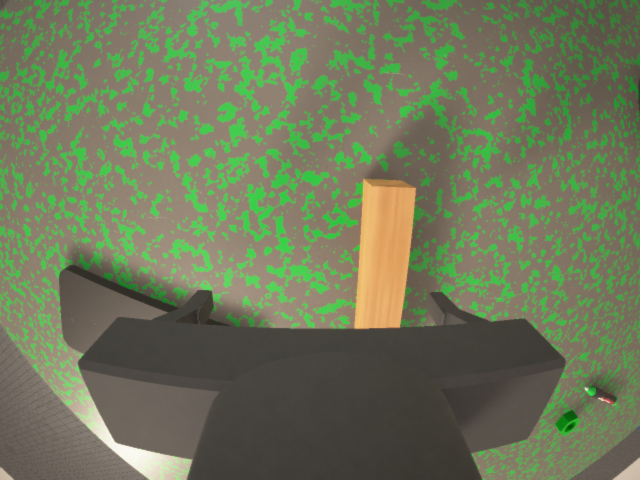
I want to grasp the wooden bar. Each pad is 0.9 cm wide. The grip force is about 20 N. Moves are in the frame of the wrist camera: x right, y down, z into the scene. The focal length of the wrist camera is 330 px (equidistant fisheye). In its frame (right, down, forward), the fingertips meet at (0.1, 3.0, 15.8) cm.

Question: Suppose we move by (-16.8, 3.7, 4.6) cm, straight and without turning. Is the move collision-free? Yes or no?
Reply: No
